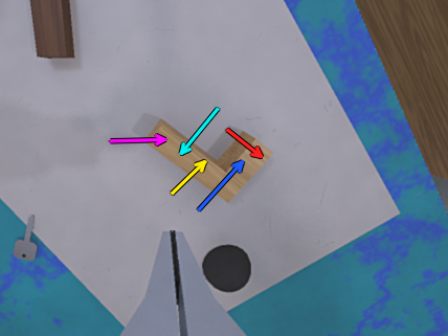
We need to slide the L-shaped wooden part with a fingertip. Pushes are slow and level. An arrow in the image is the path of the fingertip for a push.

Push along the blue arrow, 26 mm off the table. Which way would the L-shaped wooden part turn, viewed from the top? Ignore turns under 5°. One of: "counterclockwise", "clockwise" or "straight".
counterclockwise
